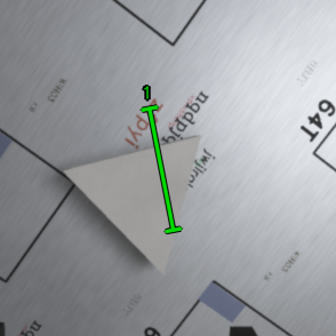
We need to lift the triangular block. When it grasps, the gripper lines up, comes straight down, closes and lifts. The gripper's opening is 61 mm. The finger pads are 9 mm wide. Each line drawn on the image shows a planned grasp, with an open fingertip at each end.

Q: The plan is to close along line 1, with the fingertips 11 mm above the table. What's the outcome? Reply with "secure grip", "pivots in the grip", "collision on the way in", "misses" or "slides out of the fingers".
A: collision on the way in
